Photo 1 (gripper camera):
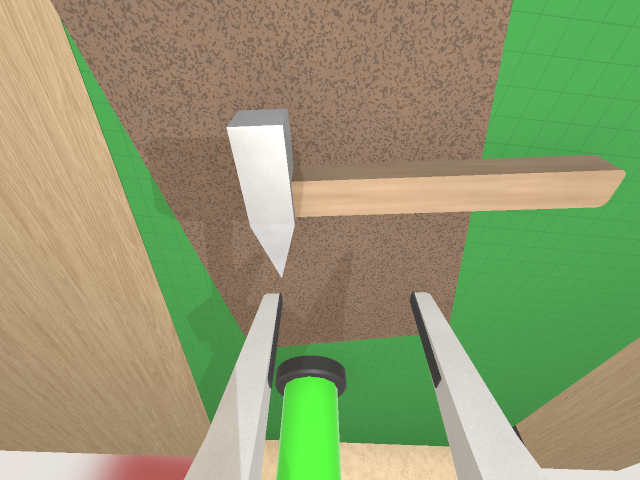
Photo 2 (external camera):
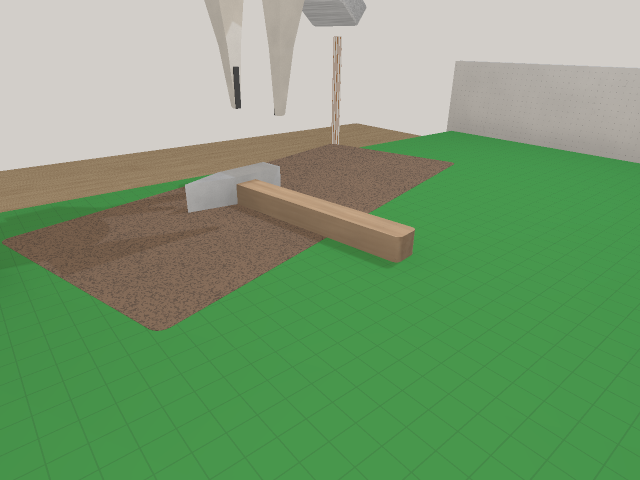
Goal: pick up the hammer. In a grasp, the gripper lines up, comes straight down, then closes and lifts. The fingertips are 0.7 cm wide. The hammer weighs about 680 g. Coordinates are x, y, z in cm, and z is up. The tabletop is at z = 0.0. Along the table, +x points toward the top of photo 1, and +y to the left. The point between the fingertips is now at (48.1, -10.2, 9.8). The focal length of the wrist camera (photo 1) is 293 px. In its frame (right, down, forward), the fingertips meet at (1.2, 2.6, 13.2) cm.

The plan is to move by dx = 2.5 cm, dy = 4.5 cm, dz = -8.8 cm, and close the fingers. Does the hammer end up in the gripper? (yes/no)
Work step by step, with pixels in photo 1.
Open fingertips: (221, 161) and (313, 160)
Their height above the table: 1.1 cm
Way in: clear.
The fingers overlap it by 1.9 cm from their tips.
Width at the pads: 2.9 cm
Once gripped, the pads press on it head-on.
Weight: about 680 g
Center of mass: (289, 189), 2.2 cm horizontally from the middle of where it's gripped
The pads can hold that.
Answer: yes

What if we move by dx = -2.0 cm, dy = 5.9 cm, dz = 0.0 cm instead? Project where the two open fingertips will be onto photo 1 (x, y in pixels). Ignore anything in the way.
(166, 323) and (283, 322)

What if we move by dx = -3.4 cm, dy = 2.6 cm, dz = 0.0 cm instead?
(237, 339) and (347, 338)

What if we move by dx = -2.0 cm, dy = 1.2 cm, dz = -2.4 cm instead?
(267, 286) and (371, 285)

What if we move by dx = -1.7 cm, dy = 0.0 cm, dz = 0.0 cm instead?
(285, 319) and (403, 318)

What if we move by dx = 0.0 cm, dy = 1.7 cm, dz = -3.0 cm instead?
(255, 253) and (365, 252)

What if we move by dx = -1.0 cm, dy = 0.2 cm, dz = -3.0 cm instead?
(286, 267) and (391, 266)

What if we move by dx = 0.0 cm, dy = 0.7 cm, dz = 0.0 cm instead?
(266, 297) and (394, 296)
